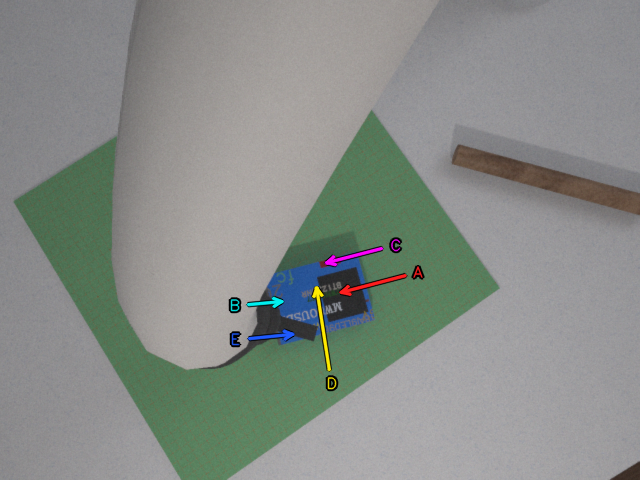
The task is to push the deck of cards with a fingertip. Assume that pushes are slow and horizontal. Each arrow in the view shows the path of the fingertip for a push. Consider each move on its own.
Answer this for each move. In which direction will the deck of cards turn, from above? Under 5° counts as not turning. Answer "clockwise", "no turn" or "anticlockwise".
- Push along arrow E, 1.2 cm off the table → anticlockwise
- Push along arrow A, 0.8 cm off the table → no turn
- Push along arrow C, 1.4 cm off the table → anticlockwise
